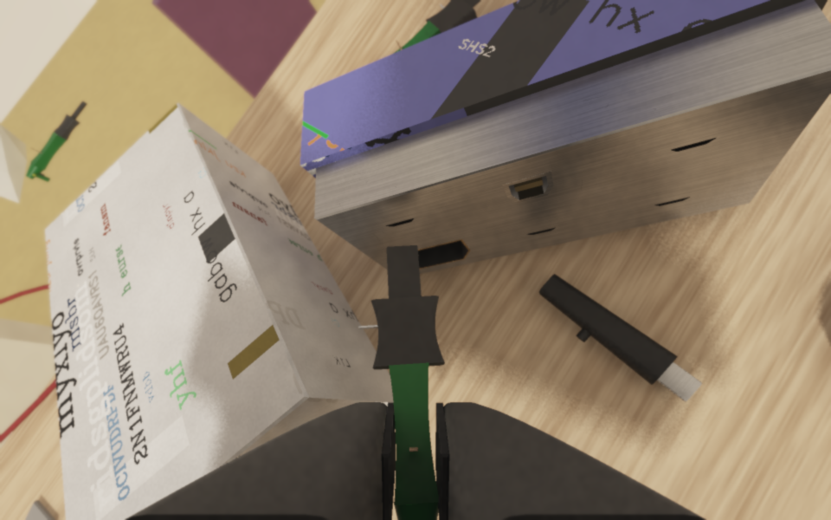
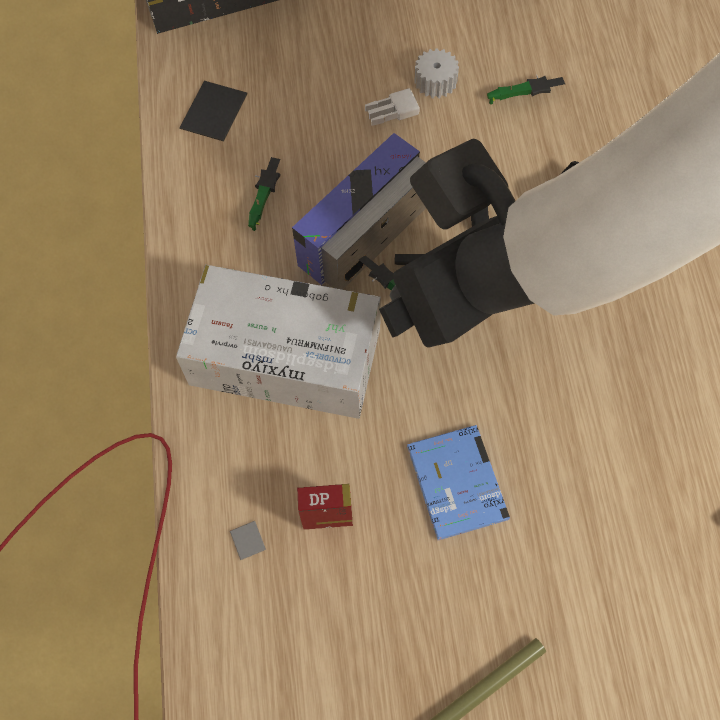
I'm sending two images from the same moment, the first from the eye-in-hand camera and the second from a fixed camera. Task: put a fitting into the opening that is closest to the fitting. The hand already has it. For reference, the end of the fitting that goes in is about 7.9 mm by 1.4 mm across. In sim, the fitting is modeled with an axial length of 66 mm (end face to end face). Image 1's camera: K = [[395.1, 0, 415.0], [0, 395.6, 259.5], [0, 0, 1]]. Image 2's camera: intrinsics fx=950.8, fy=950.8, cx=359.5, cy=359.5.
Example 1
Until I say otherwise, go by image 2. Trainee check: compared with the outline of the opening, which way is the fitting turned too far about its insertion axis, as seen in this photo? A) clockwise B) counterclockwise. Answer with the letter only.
A
